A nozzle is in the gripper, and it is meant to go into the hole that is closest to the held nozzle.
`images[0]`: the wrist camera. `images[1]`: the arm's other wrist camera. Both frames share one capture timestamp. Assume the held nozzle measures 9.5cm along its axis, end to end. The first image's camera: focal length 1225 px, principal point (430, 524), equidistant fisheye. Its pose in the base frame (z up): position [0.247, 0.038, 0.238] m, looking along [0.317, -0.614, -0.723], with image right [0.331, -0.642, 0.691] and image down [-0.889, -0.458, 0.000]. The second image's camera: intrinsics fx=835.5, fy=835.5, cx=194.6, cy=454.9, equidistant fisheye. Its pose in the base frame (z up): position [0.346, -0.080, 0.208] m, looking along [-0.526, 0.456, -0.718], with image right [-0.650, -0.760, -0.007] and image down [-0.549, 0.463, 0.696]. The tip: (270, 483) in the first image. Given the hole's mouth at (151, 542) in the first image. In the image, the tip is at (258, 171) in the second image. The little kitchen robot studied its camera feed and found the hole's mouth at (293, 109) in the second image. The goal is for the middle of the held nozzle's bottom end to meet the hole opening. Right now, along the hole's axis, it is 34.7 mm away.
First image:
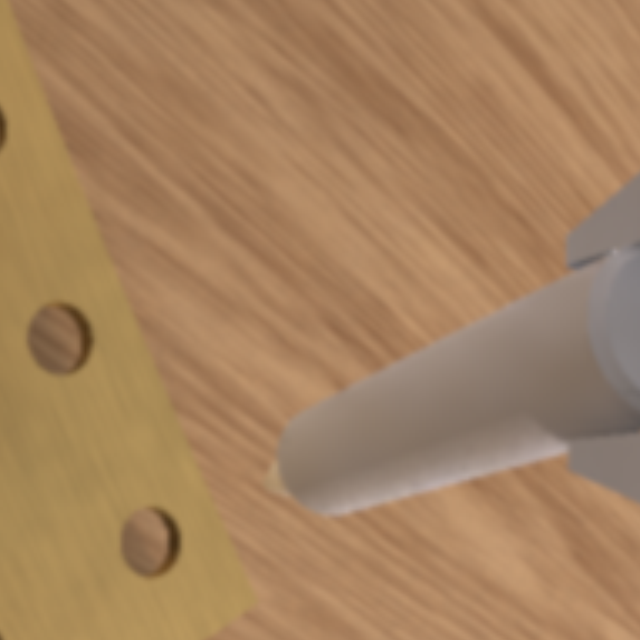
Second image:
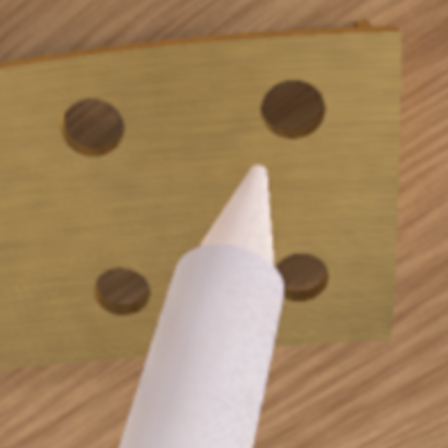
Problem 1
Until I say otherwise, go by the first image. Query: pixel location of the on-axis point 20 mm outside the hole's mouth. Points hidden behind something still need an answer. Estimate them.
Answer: (217, 543)
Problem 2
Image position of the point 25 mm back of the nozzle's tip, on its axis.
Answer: (333, 458)
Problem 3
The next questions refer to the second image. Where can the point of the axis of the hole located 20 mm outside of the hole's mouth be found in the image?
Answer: (304, 151)
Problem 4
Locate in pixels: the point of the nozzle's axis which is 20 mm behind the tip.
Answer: (234, 264)
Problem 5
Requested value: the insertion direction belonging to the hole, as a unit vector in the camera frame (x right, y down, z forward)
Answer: [0.01, -0.70, 0.72]
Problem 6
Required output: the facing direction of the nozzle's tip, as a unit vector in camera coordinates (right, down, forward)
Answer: [0.21, -0.83, 0.51]
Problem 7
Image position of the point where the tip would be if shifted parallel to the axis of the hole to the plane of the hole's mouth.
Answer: (247, 94)
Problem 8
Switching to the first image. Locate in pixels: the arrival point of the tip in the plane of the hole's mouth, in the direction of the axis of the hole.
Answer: (148, 488)
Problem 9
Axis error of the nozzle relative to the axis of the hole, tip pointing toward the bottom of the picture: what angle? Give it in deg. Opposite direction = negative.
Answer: +6
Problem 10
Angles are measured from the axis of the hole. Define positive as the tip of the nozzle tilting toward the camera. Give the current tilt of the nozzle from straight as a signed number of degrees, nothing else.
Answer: -18
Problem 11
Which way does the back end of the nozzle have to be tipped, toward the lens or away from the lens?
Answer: Away from the lens
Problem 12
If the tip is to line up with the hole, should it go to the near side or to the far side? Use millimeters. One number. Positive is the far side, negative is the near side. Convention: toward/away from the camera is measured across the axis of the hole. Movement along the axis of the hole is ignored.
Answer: +0.4
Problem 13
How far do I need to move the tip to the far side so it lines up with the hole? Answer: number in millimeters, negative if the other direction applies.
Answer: +0.4
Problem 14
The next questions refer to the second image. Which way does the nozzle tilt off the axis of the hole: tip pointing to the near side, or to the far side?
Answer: Near side
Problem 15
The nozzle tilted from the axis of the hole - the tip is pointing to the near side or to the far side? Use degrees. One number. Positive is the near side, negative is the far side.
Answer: +11
